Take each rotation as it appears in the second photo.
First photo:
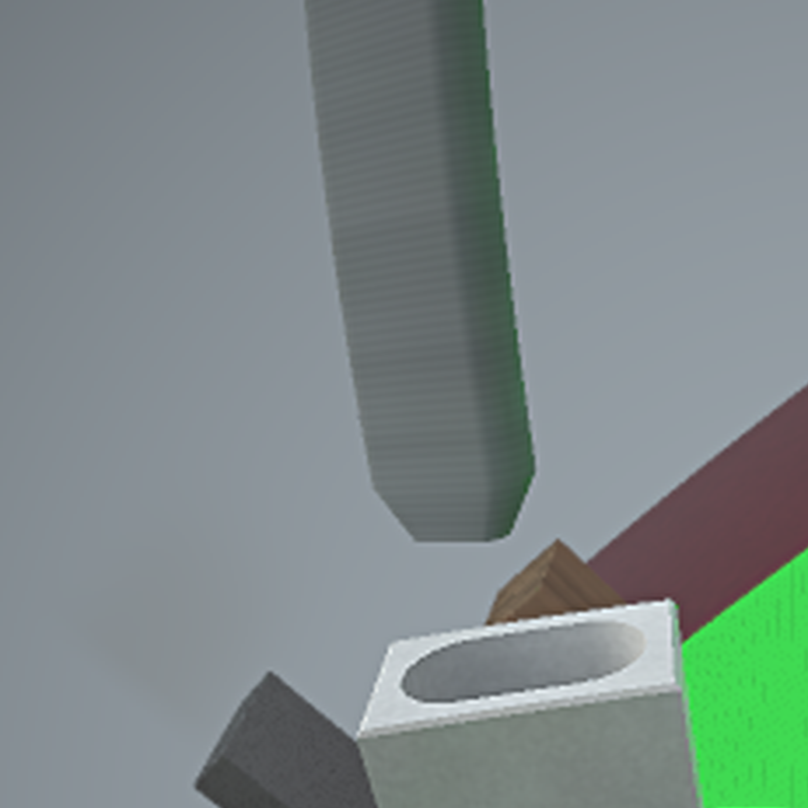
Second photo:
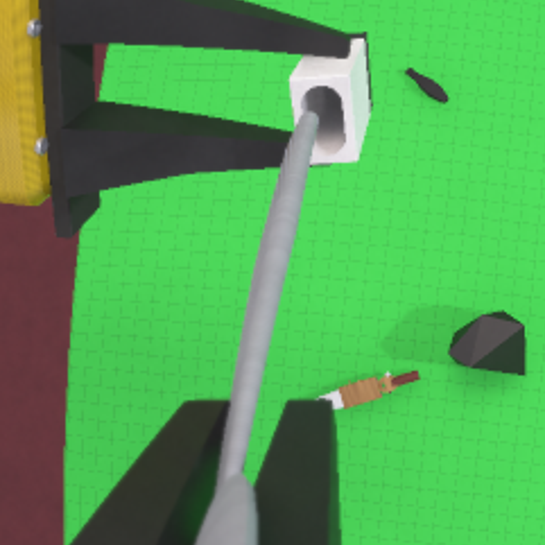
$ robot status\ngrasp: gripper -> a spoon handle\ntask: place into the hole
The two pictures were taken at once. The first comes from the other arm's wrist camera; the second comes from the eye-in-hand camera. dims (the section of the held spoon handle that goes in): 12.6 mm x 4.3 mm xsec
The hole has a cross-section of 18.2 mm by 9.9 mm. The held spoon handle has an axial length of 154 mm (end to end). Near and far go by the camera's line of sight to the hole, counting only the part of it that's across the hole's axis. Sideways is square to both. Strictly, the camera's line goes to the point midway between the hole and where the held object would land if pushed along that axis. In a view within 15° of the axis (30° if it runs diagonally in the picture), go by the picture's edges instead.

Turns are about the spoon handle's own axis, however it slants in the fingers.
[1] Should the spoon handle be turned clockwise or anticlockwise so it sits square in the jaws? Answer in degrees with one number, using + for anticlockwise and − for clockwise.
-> 28.6
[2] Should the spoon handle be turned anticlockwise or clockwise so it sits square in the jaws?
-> Anticlockwise
